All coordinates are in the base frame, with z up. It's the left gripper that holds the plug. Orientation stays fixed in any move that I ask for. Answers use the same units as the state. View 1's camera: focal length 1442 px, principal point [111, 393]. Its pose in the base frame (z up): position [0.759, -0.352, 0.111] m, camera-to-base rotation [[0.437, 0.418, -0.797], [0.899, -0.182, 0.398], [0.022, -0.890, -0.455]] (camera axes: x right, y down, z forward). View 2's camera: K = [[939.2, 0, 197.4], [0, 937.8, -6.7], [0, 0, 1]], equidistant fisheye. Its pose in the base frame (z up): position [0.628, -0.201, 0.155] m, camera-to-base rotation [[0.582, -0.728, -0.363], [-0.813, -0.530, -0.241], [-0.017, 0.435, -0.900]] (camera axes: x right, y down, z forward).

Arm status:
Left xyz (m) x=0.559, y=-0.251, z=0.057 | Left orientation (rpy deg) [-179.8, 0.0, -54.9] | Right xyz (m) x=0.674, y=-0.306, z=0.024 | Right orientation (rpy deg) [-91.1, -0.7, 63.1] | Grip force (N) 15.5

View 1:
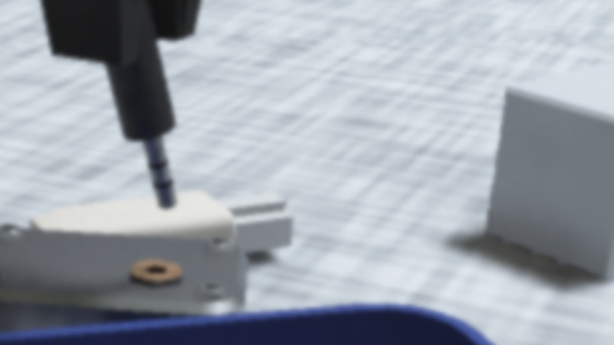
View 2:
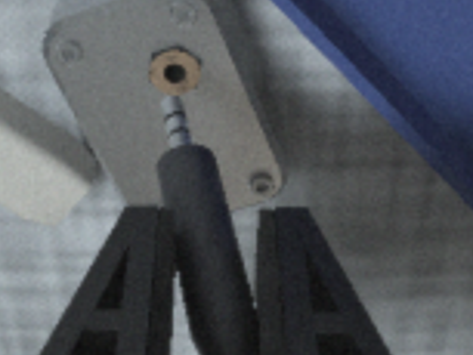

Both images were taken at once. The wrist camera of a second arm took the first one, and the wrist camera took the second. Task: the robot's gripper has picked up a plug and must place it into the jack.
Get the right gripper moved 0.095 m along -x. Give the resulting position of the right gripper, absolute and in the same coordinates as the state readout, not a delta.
x=0.579, y=-0.306, z=0.024
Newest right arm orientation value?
[-91.1, -0.7, 63.1]
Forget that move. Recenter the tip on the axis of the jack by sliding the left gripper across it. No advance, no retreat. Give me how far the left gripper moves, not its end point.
x=-0.001, y=-0.001, z=0.000
